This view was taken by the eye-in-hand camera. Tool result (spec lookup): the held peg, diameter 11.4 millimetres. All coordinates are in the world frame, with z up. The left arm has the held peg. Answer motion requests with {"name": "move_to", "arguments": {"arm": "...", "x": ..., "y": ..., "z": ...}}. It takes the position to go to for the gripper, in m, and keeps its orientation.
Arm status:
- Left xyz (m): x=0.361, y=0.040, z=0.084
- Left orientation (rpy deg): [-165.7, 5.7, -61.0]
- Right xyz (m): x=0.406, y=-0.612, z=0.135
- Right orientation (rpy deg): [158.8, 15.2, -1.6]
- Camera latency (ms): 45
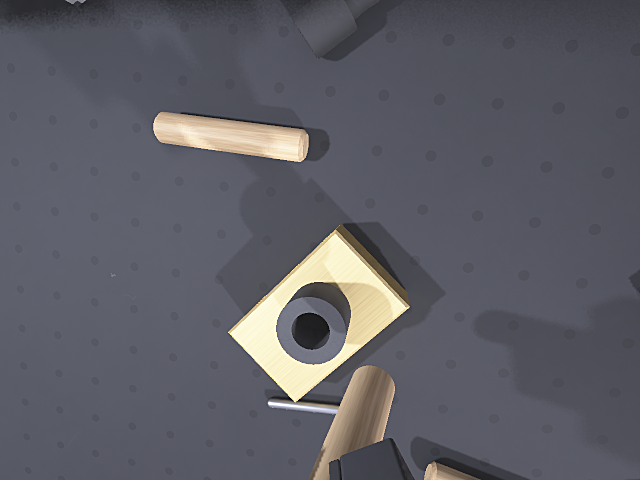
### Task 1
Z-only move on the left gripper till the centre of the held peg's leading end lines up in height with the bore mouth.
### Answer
{"name": "move_to", "arguments": {"arm": "left", "x": 0.361, "y": 0.040, "z": 0.071}}

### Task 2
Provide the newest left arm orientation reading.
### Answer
[-165.7, 5.7, -61.0]
